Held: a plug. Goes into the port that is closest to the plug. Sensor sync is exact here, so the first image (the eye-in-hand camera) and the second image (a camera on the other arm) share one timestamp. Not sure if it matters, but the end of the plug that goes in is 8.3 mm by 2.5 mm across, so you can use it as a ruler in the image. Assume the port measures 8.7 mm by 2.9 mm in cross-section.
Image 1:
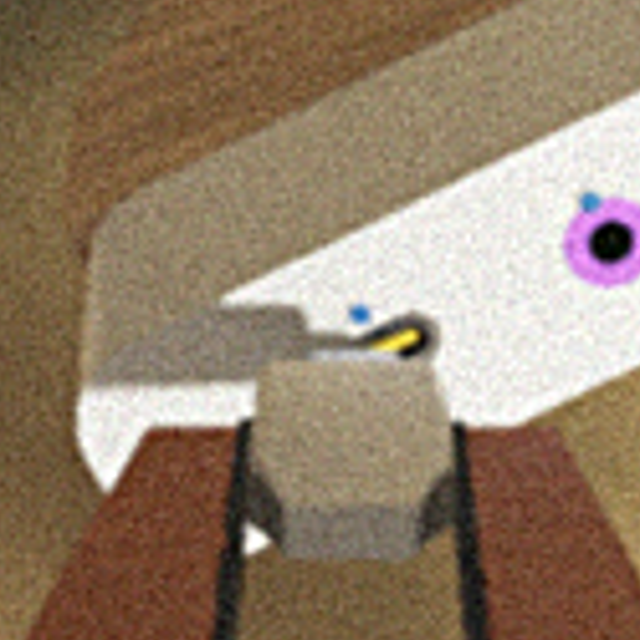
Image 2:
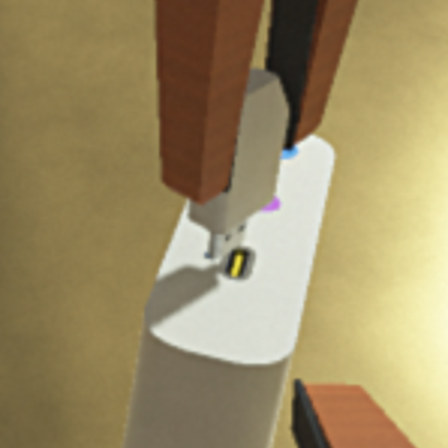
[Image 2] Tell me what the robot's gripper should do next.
Swing the plug's tail end 2 deg right and 5 deg farther from the camera, pivoting on its tip. Turn it 26 deg counterclockwise, as seen from its tail end. Move the plug 2 mm right and 2 mm farther from the camera. Then push it straight in.
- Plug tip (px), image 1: (351, 362)
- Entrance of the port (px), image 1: (382, 354)
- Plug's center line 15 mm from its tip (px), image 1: (351, 443)
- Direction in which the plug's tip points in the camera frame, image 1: [0.01, -0.27, 0.96]
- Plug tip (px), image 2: (225, 247)
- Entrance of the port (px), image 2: (237, 262)
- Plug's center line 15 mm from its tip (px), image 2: (237, 165)
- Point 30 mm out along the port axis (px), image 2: (271, 89)
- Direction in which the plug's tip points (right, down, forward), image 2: [-0.05, 0.85, 0.53]
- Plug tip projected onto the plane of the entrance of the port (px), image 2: (222, 266)
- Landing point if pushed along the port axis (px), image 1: (347, 346)

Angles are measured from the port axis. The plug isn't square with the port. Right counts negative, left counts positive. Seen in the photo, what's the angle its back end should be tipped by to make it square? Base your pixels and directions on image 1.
-5°

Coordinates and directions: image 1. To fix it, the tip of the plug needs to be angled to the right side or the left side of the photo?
It needs to be angled to the left side.
